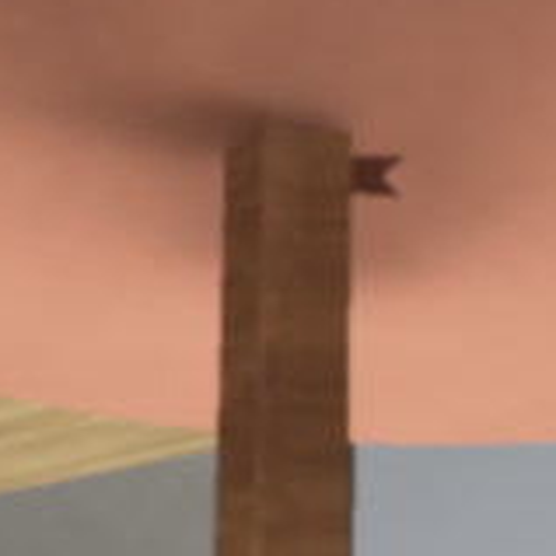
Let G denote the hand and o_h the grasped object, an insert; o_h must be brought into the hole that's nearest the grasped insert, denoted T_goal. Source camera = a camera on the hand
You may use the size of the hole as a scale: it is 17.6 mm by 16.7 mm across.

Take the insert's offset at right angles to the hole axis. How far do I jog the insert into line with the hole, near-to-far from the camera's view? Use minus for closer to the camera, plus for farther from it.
+8.6 mm
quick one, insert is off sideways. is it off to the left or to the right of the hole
to the left
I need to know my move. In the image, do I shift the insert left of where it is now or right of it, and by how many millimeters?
Right of it, 4.9 mm
